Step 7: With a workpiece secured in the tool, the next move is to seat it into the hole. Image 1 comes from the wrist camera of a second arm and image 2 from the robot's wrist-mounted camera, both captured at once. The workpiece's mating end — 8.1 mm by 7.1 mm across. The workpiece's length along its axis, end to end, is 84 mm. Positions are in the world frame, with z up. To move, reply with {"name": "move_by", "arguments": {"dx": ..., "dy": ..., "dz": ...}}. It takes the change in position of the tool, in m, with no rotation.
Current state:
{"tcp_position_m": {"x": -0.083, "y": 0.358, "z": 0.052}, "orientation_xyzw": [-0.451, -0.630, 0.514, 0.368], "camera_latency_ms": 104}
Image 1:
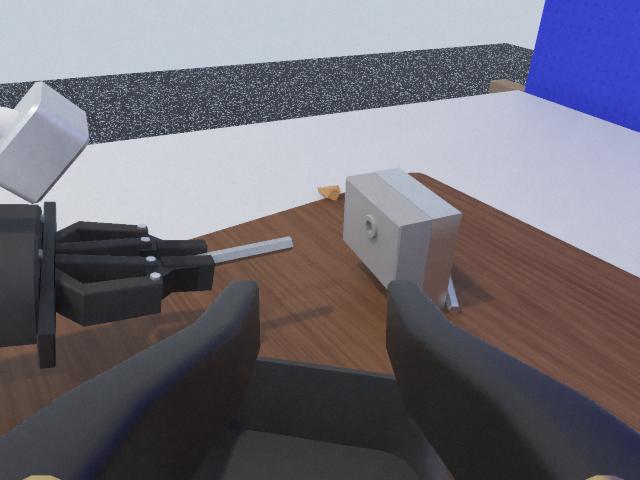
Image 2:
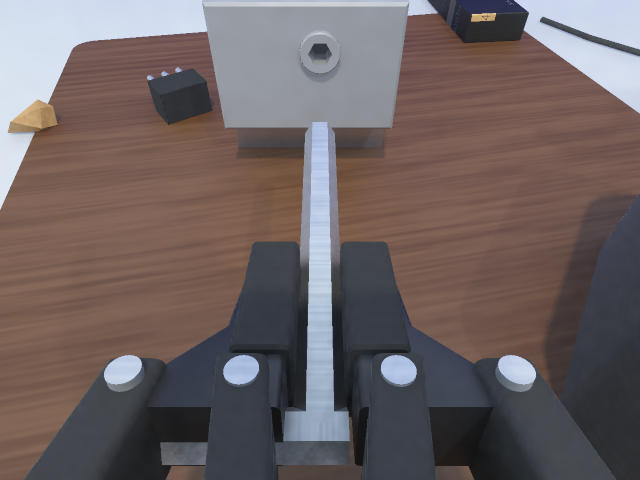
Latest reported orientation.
[-0.451, -0.630, 0.514, 0.368]
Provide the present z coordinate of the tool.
0.052 m
